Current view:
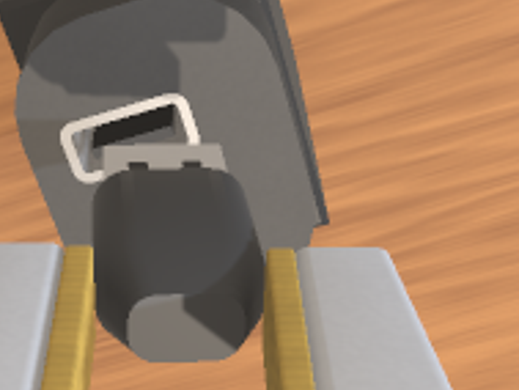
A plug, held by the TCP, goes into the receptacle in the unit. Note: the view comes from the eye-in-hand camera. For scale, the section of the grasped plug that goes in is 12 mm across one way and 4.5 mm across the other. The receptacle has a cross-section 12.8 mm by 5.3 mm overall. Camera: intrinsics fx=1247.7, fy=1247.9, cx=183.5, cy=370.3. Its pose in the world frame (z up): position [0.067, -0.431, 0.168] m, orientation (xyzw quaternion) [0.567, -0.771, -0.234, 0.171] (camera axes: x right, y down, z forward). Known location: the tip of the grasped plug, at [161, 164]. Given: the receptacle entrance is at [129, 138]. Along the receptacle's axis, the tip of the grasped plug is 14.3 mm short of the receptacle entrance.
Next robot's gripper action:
Tilt the plug's back end 4° to the left, pivoting on its leading end. Roll it 18° anticlockwise, as seen from its back end. Shift the plug 3.6 mm to the left and 3.6 mm away from the viewer. Then push it straight in.
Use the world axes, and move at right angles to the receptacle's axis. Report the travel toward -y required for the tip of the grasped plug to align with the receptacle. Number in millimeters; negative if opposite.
-4.7
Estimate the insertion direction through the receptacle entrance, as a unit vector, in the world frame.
[0.00, 0.00, -1.00]
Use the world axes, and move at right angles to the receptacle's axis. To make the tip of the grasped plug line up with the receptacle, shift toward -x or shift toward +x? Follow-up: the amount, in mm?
-x, 2.0 mm
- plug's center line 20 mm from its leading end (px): [174, 251]
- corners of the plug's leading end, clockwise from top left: [102, 144], [220, 142], [219, 183], [103, 185]
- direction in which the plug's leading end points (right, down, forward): [-0.07, -0.53, 0.84]
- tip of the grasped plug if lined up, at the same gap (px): [124, 193]
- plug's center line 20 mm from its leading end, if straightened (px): [157, 257]
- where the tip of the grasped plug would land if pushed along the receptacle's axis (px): [163, 111]
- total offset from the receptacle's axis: 5.1 mm
